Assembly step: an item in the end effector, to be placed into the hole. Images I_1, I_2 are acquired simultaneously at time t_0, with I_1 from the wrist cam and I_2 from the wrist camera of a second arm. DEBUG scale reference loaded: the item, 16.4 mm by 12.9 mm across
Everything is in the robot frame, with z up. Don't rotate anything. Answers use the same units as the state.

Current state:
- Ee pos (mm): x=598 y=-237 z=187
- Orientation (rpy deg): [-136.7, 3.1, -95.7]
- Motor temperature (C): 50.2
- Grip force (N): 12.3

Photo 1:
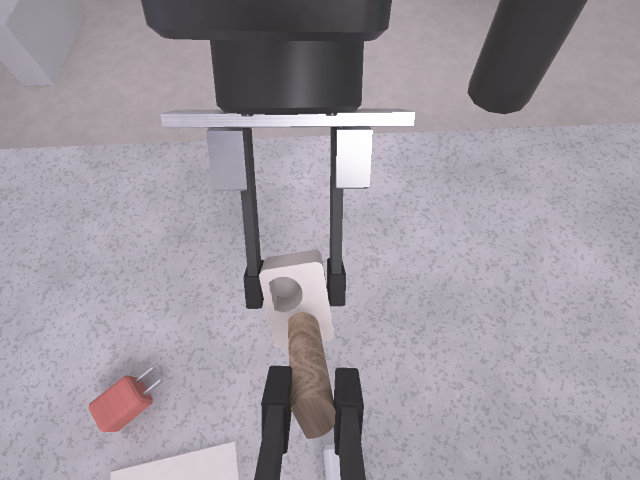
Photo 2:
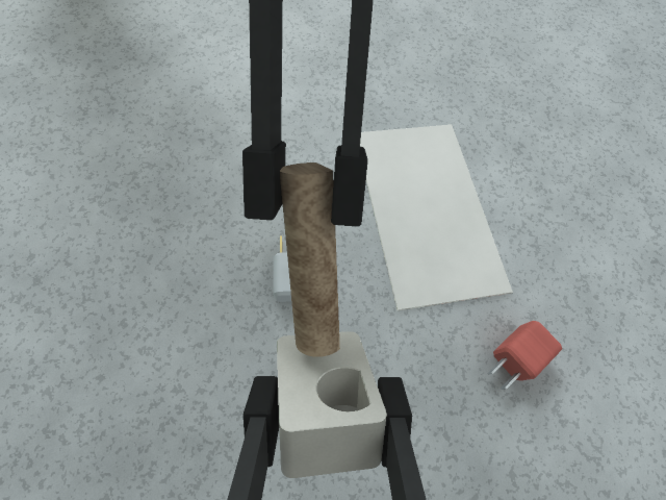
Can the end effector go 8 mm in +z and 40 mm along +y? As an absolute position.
x=598 y=-197 z=195
